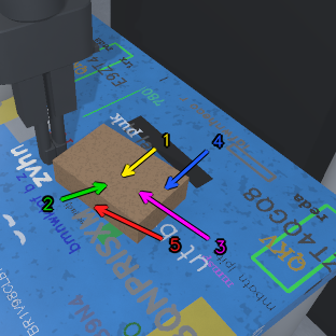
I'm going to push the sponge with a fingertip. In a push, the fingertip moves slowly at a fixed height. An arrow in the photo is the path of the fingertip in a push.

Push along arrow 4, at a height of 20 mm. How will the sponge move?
It slides, and turns clockwise by about 20° (seen from above).
